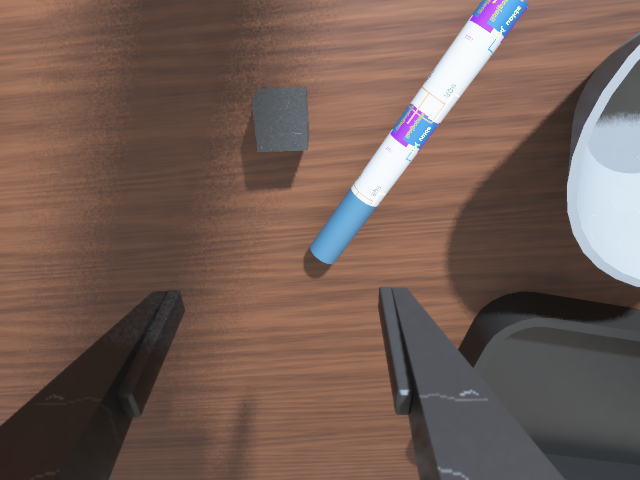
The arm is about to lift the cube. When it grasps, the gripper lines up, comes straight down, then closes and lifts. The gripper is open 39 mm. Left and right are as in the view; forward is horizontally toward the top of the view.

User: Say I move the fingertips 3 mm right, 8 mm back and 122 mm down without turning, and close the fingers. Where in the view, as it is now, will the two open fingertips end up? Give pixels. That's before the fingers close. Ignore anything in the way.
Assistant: (270, 139) and (354, 137)

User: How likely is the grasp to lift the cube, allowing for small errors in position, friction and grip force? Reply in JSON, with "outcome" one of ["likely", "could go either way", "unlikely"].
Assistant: {"outcome": "unlikely"}
